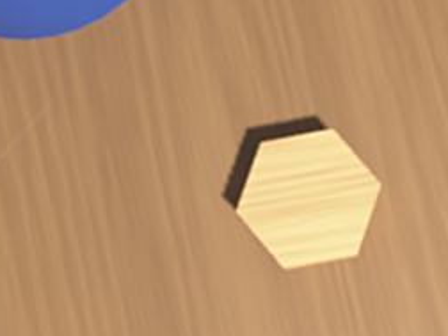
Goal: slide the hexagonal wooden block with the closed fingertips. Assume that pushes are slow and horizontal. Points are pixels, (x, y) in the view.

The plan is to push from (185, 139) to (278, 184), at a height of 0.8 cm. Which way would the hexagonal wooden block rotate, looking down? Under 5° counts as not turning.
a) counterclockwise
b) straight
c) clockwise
b
